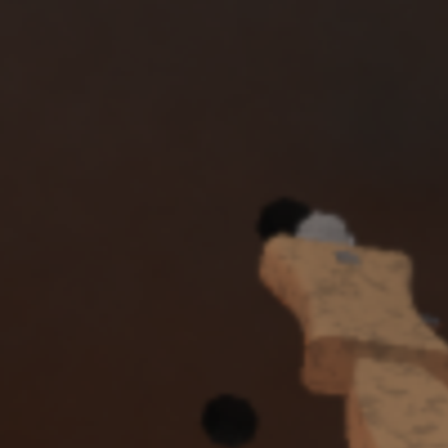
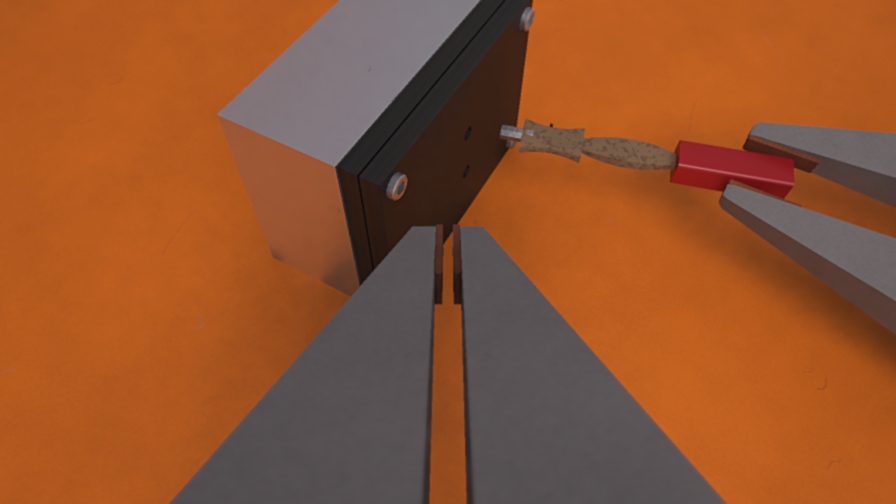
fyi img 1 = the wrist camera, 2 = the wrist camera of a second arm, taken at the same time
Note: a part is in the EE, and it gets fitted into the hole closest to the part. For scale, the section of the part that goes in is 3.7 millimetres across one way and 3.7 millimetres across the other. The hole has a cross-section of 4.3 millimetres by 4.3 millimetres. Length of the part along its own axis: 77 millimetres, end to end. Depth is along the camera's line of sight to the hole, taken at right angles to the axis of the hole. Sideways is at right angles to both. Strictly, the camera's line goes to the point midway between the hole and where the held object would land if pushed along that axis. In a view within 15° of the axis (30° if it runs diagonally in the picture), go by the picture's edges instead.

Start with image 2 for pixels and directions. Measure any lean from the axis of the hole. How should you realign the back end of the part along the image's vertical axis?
Tilt it down

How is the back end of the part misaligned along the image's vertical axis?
Tilted up

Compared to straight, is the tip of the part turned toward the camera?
Yes

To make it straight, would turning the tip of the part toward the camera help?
No

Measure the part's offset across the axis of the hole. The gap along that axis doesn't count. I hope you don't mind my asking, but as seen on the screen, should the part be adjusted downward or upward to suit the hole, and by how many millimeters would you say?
Downward, 3.9 mm

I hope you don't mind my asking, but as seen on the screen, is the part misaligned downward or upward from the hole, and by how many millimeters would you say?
Upward, 3.9 mm

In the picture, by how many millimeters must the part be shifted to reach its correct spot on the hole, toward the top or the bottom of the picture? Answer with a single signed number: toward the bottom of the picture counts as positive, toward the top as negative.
+3.9 mm
